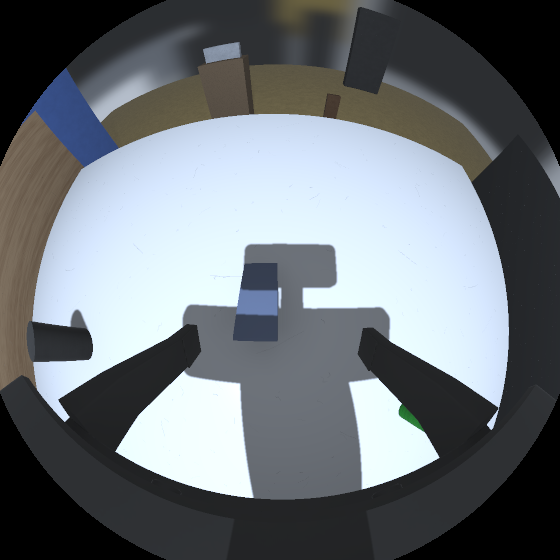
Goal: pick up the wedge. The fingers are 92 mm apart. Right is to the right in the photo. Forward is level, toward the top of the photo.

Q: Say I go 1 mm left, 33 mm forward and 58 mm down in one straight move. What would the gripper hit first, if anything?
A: The table
